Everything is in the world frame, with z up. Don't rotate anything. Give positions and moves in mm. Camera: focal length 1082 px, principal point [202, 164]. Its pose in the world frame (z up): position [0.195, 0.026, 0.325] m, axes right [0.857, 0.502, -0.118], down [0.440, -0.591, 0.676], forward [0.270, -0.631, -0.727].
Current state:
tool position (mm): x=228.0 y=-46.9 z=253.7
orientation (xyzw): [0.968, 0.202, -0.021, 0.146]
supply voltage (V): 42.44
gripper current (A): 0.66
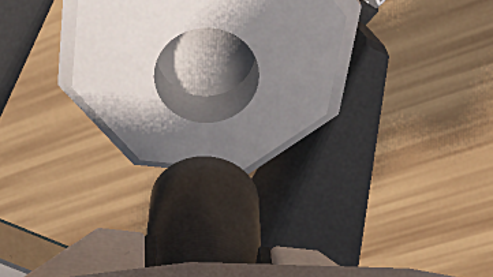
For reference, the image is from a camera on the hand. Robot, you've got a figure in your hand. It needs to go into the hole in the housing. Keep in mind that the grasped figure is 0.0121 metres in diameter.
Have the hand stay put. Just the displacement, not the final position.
x=0.0 y=0.0 z=0.0
